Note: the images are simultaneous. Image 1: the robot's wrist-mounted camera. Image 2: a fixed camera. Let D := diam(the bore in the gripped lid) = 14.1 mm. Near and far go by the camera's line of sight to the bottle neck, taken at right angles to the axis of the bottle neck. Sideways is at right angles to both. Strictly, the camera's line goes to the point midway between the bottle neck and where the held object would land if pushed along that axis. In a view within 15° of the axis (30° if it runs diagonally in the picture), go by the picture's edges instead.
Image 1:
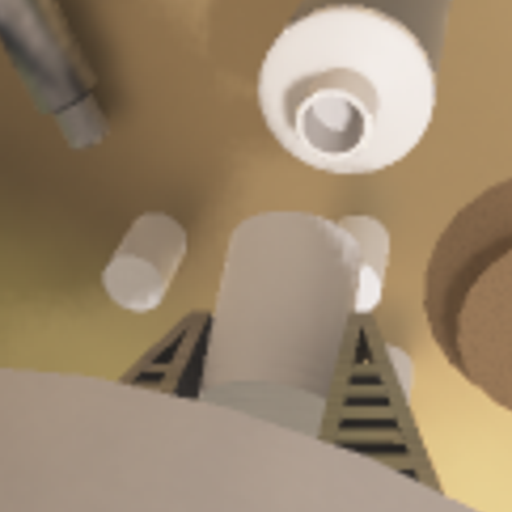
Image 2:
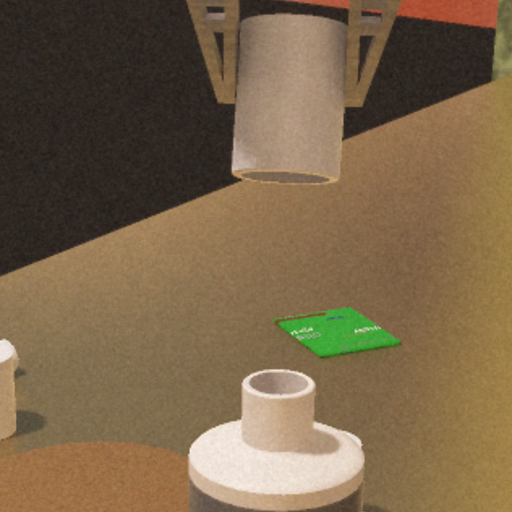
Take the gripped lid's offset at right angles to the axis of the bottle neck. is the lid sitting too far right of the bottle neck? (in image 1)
yes

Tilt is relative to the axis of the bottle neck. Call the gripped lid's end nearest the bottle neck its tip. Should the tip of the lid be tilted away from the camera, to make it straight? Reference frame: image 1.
Yes

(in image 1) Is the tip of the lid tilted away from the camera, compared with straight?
No

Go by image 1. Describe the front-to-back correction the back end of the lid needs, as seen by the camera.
Leaning toward the camera

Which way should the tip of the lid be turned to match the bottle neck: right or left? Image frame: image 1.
Right

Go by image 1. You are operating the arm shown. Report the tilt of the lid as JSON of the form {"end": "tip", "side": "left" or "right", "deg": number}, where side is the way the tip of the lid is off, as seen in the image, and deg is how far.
{"end": "tip", "side": "left", "deg": 8}

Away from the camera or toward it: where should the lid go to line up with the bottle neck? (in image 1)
Toward it

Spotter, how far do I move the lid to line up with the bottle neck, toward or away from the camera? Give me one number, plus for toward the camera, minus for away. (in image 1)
+2.5 mm

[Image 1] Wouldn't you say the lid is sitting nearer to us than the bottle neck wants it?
No
